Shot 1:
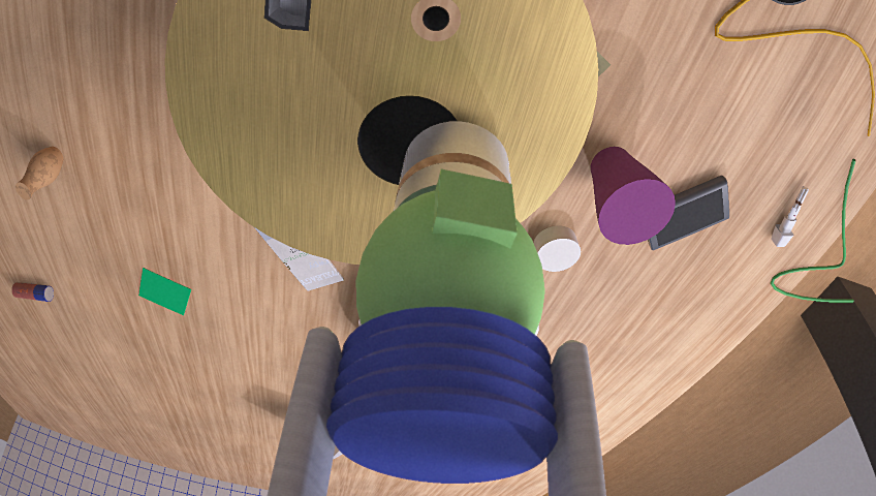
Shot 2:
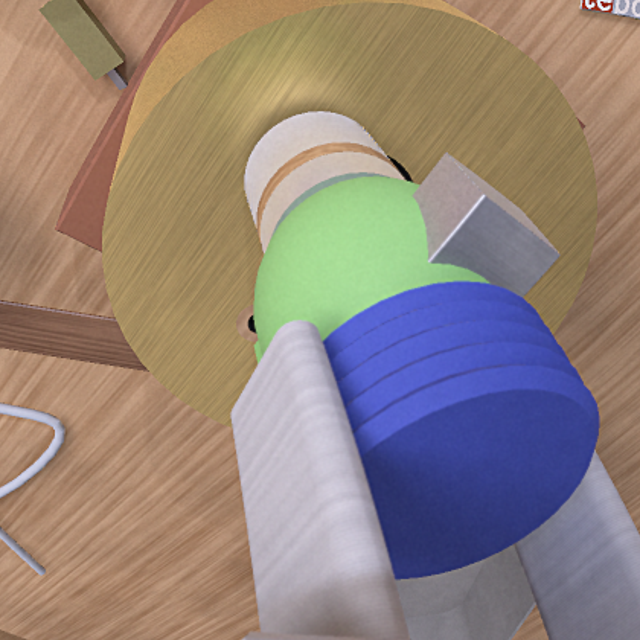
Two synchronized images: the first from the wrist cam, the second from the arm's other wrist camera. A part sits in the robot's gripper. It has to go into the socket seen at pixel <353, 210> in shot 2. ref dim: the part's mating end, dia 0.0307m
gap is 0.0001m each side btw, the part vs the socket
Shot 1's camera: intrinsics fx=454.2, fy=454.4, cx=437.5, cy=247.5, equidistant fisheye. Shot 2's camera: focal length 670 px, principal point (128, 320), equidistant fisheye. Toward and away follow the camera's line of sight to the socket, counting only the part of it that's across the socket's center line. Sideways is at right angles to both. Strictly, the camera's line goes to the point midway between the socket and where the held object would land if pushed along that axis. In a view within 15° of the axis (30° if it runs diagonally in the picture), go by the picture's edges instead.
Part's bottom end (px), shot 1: (456, 164)
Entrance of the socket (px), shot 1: (410, 143)
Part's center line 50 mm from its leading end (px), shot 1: (449, 296)
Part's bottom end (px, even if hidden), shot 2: (313, 175)
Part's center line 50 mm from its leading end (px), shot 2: (384, 317)
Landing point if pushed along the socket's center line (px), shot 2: (311, 169)
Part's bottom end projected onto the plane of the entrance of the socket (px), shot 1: (456, 159)
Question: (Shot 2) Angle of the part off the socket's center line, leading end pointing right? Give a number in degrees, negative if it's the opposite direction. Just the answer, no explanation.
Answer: -4
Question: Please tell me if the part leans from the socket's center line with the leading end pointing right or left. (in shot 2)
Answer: Left
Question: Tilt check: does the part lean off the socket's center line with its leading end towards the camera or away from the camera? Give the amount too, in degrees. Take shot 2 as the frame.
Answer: Towards, 3 degrees
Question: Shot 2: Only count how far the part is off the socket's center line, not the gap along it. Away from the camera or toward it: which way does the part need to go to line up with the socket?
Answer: away
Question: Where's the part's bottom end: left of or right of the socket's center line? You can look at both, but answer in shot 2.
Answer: Left
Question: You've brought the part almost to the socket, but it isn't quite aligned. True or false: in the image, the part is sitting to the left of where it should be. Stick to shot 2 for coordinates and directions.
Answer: True
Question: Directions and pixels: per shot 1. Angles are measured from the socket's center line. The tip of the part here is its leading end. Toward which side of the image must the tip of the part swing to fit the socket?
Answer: Left
